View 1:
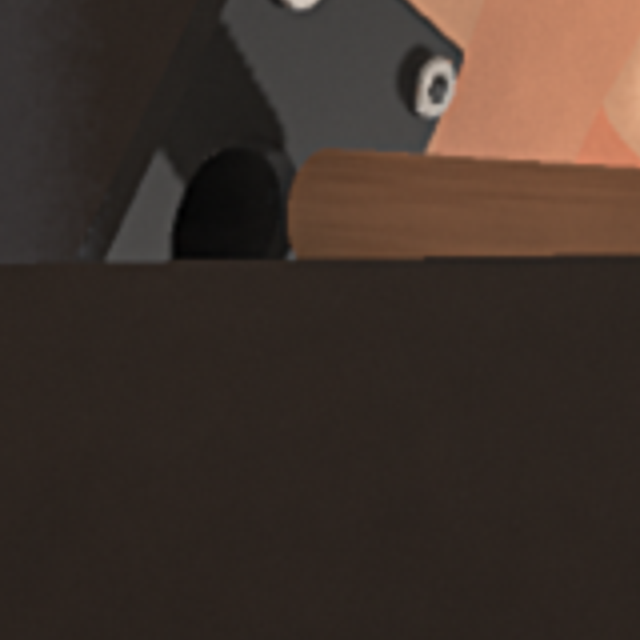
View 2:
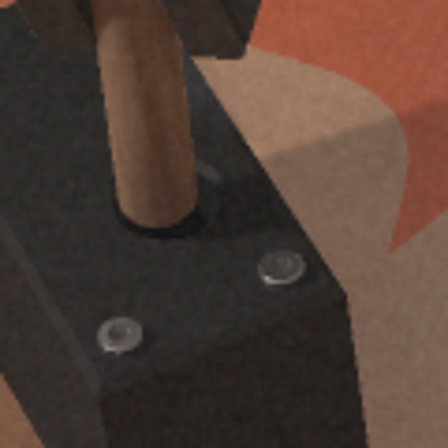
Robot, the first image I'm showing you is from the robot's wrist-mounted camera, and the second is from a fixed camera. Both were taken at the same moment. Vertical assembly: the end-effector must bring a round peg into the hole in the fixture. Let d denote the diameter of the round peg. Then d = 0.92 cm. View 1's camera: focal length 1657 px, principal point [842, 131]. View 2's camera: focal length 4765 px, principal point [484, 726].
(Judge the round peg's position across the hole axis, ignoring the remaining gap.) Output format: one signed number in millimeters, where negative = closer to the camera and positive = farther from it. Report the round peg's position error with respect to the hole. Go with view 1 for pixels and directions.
2.7

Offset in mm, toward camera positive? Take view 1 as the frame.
-2.7 mm

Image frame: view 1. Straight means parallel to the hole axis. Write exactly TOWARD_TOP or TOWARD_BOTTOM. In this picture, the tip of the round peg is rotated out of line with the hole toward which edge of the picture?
TOWARD_BOTTOM

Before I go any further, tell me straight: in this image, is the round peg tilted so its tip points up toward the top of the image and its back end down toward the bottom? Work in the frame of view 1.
No

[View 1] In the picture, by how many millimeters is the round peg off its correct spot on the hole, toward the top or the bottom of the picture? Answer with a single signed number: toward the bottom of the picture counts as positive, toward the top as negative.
-2.7 mm

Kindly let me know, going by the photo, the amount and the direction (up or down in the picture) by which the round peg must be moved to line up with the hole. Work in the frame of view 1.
Down, 2.7 mm

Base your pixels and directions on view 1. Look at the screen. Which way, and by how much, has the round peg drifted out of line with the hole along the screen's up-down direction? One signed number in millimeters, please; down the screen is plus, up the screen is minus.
-2.7 mm

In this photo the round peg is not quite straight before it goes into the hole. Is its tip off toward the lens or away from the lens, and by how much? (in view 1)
Toward the lens, 3°

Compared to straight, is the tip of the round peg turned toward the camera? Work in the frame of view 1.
Yes

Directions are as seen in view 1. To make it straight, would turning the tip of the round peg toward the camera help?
No
